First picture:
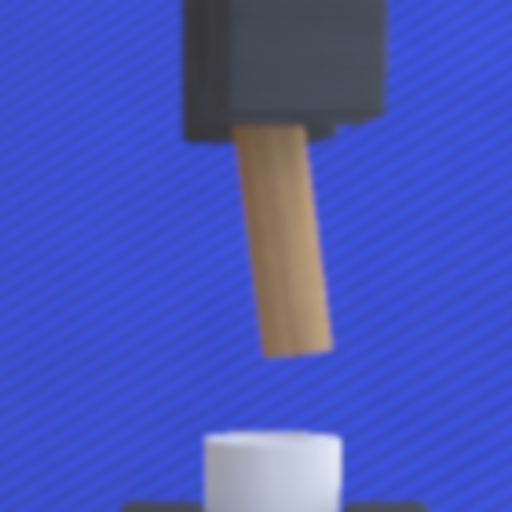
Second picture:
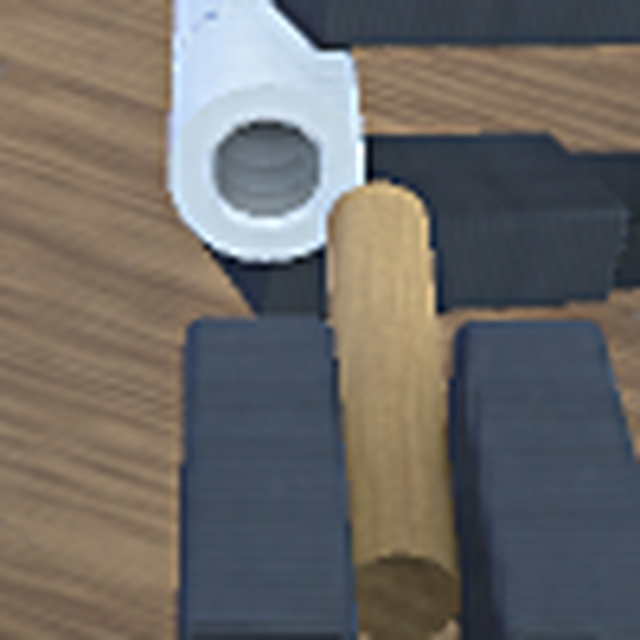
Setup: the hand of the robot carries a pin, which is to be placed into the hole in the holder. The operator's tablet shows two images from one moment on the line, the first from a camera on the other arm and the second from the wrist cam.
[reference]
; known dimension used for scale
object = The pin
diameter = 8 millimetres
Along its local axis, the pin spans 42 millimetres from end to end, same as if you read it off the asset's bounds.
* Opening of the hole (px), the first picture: [272, 438]
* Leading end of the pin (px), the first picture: [297, 353]
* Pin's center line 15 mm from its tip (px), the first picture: [280, 222]
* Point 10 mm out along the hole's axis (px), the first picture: [272, 356]
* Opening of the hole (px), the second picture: [267, 174]
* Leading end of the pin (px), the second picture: [376, 224]
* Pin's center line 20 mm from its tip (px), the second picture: [386, 386]
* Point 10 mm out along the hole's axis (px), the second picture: [269, 230]
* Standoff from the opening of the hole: 10.6 mm
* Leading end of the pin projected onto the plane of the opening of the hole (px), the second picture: [369, 164]
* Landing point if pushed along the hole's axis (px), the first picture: [296, 445]

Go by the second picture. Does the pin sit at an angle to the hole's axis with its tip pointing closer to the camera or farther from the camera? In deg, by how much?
8° closer

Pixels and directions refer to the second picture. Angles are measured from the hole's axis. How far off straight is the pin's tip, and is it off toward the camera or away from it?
8°, toward the camera

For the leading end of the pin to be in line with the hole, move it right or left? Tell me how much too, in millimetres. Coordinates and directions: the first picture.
2.8 mm left

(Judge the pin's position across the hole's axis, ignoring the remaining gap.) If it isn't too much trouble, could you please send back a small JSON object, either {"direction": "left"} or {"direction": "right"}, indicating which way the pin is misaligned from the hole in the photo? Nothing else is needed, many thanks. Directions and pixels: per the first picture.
{"direction": "right"}
